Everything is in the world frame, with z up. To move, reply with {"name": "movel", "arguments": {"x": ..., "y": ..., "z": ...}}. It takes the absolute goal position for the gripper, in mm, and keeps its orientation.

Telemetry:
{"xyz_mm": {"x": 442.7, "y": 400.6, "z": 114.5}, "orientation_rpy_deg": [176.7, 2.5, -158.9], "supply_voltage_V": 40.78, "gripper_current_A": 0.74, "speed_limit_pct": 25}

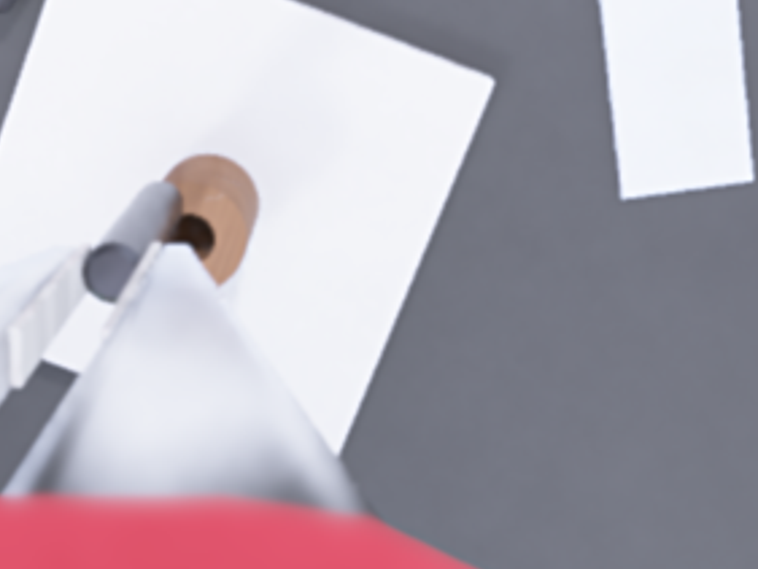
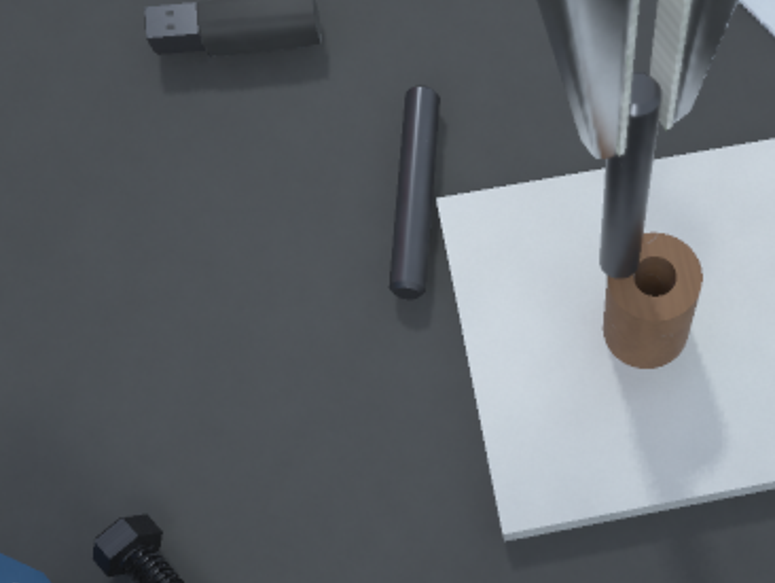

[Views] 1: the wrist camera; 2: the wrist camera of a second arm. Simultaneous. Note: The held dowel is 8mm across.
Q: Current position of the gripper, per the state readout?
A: {"x": 442.7, "y": 400.6, "z": 114.5}
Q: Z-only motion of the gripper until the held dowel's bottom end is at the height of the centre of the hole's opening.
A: {"name": "movel", "arguments": {"x": 442.7, "y": 400.6, "z": 114.1}}
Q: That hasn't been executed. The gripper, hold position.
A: {"name": "movel", "arguments": {"x": 442.7, "y": 400.6, "z": 114.5}}
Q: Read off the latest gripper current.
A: 0.74 A
